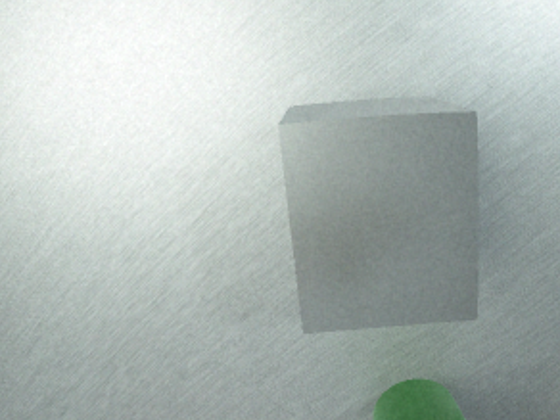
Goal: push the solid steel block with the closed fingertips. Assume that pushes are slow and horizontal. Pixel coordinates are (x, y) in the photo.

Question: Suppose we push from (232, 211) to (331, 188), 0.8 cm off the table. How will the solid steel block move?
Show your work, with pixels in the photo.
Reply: In the photo, it goes mostly right.
The center of mass is at (374, 197). Projected to the push's height, it's at (367, 181).
The push's line passes through the center of mass.
Pushing right, through the center of mass, slides it with almost no turn.
Answer: It slides along with almost no turn.
